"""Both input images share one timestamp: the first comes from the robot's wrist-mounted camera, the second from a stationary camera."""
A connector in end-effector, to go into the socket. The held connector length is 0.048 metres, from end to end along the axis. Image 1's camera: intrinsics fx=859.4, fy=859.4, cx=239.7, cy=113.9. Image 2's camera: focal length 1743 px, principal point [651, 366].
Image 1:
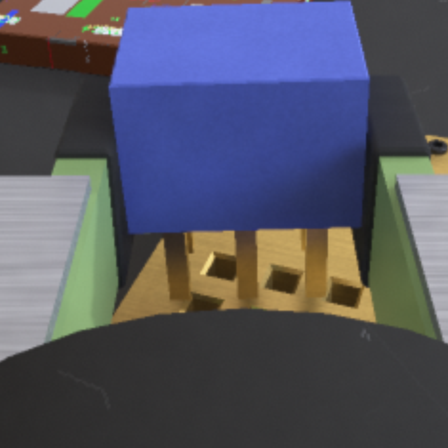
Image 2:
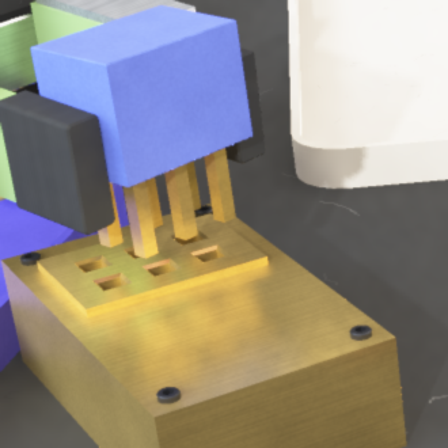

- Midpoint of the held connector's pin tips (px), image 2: [169, 230]
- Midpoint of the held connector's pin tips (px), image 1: [247, 267]
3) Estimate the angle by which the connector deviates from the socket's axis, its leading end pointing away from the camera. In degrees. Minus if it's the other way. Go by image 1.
+1
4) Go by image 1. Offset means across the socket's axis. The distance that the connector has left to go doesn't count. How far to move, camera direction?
2.2 mm toward the camera.
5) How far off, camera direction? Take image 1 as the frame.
2.2 mm too far from the camera.
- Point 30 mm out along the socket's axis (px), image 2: [131, 139]
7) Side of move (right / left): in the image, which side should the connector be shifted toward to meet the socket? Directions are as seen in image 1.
Right
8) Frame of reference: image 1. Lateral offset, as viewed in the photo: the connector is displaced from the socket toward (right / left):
Left
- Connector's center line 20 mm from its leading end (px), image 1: [244, 182]
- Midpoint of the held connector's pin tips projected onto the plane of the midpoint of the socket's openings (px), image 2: [173, 254]
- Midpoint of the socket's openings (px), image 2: [151, 258]
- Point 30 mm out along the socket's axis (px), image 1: [271, 168]
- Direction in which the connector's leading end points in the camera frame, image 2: [0.03, 0.88, 0.47]
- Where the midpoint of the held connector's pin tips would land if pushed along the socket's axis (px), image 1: [248, 292]
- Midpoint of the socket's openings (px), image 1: [272, 300]
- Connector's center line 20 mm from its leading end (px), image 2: [155, 150]
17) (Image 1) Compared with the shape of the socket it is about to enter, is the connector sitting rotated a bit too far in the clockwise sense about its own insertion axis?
No
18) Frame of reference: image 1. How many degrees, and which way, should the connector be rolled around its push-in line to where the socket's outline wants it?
19° clockwise.
